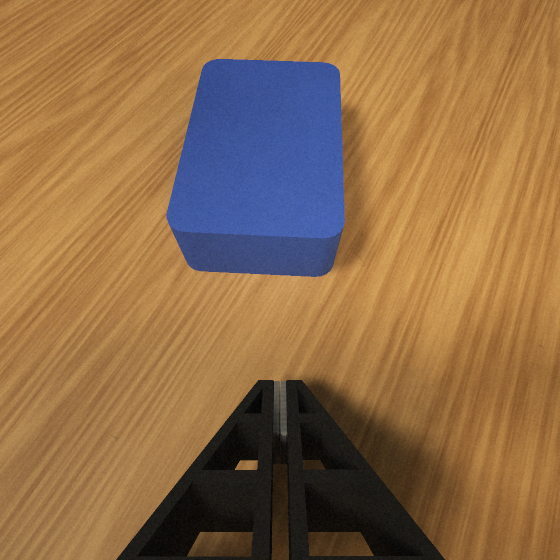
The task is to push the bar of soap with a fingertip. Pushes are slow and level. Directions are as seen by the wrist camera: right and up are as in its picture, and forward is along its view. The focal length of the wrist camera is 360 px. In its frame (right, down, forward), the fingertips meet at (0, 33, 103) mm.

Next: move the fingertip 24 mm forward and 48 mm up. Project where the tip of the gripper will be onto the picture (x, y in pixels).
(280, 236)

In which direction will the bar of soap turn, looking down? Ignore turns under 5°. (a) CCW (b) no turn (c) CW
b

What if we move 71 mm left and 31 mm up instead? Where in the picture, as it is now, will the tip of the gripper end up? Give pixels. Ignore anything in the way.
(31, 284)

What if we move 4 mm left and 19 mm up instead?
(265, 326)

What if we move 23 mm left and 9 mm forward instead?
(205, 385)

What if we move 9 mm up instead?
(280, 361)
